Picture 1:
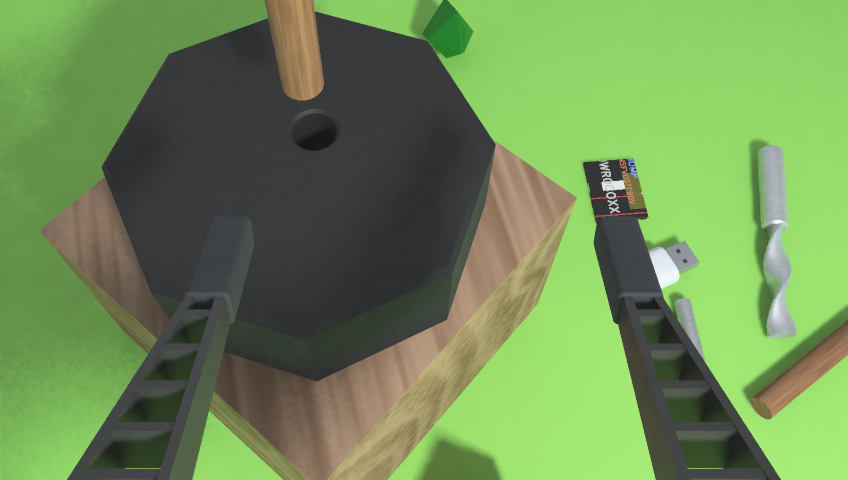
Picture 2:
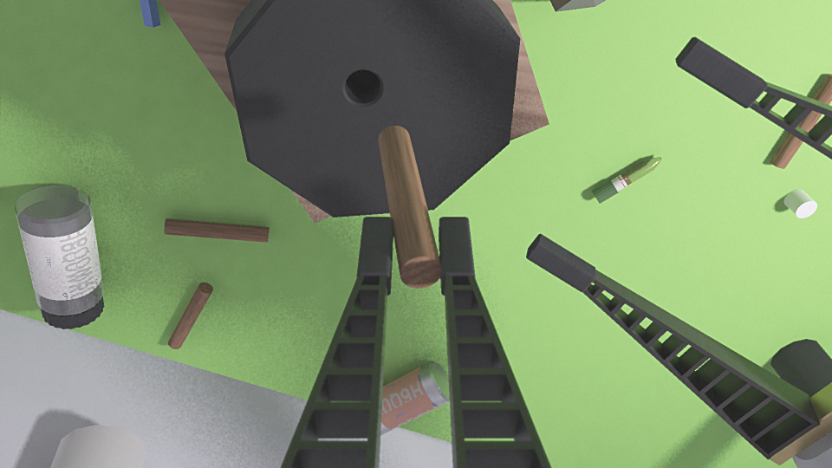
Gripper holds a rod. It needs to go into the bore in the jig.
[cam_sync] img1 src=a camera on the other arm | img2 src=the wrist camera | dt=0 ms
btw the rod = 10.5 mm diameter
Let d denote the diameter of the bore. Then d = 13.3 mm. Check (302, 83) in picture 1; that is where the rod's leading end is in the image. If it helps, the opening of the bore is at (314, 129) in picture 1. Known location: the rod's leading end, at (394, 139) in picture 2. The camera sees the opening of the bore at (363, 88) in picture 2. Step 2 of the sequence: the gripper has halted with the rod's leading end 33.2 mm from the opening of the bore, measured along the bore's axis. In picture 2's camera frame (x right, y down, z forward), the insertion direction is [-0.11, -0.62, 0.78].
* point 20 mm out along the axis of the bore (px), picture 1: (307, 87)
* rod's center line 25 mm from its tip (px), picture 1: (291, 14)
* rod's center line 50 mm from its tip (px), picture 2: (413, 233)
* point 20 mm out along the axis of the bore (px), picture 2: (365, 113)
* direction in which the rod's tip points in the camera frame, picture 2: [-0.13, -0.62, 0.78]
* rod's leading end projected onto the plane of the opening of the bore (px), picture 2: (386, 95)
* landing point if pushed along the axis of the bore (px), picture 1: (315, 156)
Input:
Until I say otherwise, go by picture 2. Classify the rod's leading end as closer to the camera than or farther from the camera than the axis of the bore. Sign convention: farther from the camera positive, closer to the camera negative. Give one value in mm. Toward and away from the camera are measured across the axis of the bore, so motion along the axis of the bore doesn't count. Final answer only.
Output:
4.1
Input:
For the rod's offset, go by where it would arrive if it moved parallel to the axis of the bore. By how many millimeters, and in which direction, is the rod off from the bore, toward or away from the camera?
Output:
4.1 mm away from the camera
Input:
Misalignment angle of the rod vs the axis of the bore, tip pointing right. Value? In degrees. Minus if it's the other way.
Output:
-1
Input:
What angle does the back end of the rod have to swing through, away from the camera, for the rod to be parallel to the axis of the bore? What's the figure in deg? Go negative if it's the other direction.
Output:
0
